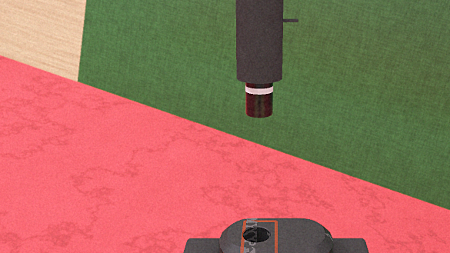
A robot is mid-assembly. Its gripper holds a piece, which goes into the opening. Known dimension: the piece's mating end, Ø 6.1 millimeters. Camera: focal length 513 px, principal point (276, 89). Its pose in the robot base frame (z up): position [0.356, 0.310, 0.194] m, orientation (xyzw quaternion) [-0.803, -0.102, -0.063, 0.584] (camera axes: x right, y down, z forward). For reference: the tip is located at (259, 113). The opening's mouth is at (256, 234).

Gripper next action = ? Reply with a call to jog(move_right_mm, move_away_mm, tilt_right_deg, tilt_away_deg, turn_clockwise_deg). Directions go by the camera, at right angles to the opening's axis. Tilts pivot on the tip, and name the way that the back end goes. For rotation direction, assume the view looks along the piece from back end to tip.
jog(-1.0, -2.2, -1, -3, 0)
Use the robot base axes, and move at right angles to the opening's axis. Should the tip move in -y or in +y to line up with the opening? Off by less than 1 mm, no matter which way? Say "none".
-y
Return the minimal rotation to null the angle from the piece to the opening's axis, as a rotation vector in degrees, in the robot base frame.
[3, 0, 1]
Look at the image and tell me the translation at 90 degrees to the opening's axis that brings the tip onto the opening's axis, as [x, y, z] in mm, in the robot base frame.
[-0.7, -2.3, -0.2]
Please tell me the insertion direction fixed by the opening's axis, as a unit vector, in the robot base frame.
[0.22, 0.01, -0.98]
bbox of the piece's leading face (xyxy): [245, 109, 272, 118]
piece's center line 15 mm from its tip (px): (259, 47)
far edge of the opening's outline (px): (256, 226)
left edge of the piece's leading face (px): (245, 113)
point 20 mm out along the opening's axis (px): (255, 157)
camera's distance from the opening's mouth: 12.7 cm
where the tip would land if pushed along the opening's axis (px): (260, 228)
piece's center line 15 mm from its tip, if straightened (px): (258, 48)
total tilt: 3°
